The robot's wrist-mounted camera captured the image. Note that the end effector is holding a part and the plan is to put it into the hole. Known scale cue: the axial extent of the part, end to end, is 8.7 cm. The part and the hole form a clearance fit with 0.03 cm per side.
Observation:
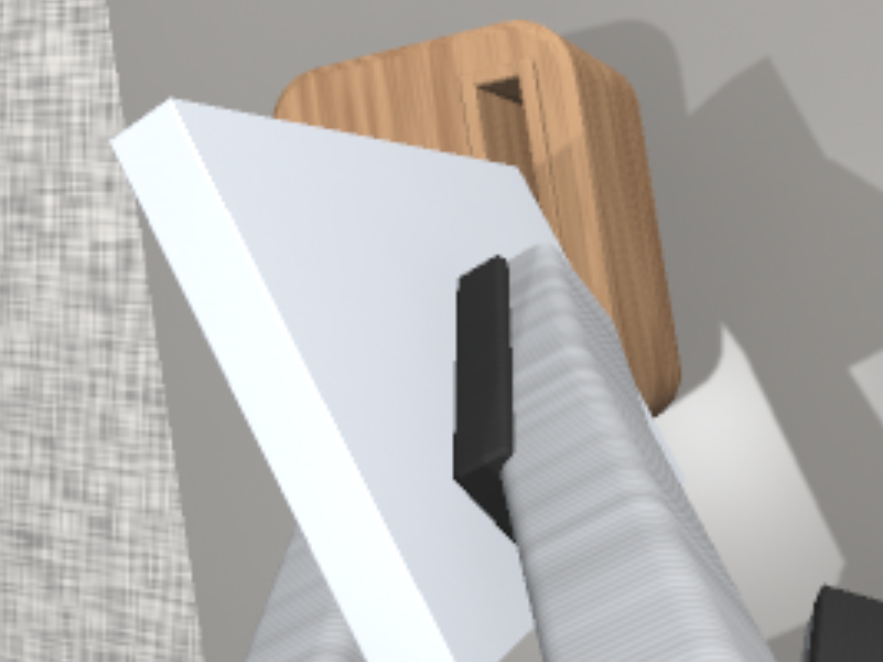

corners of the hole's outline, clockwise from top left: [474, 86], [517, 76], [568, 403], [524, 409]
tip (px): [581, 331]

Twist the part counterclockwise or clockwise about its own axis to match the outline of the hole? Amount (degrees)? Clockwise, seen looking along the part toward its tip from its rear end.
clockwise, 20 degrees

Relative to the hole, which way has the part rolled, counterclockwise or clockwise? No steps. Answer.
counterclockwise
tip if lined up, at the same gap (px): [495, 242]
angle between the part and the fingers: 36 degrees
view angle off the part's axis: 15 degrees

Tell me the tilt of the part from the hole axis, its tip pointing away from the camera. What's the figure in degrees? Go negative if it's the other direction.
0

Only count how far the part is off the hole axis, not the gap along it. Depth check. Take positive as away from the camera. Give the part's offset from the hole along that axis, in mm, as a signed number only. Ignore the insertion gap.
-12.1
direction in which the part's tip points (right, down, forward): [0.34, -0.05, 0.94]
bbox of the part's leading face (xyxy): [480, 167, 686, 500]
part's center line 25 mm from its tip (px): [527, 344]
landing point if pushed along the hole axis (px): [602, 328]
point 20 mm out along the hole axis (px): [475, 241]
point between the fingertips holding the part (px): [476, 347]
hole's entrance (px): [521, 243]
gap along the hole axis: 12.0 mm

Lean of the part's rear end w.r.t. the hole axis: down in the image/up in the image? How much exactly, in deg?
down, 1 degree
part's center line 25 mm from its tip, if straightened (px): [526, 341]
